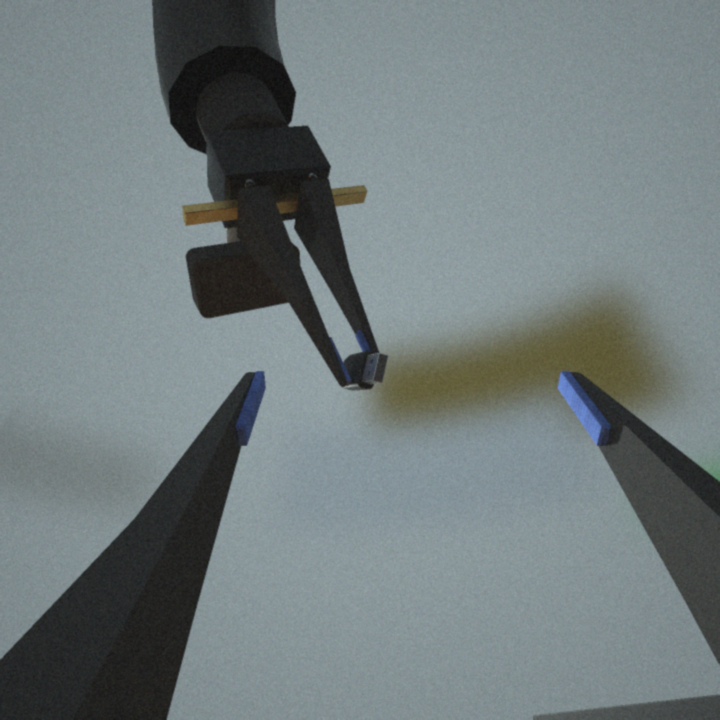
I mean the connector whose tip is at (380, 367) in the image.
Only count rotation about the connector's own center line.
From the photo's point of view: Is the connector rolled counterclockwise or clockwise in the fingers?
Clockwise
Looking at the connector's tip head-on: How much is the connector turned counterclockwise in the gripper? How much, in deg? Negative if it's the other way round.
-29
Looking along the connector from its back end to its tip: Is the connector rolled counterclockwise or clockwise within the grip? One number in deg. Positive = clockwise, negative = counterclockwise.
-29
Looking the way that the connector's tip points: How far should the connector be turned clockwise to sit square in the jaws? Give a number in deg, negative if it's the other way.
+29
